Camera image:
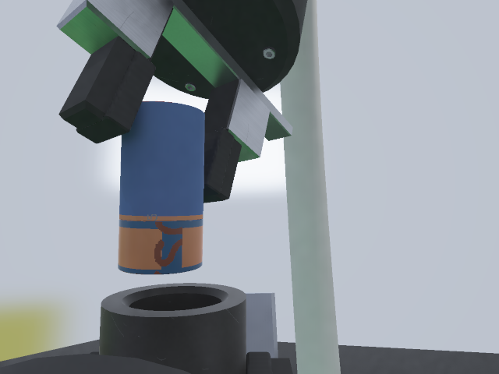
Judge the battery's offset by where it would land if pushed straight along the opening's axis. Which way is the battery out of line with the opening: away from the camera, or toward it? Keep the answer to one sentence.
It is out of line away from the camera.
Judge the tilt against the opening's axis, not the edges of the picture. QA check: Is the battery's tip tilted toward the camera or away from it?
The tip is tilted 3° away from the camera.
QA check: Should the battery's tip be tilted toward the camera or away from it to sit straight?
The tip should be tilted 3° toward the camera.
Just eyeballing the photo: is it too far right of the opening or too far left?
It's too far left.
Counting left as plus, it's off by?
4.9 mm
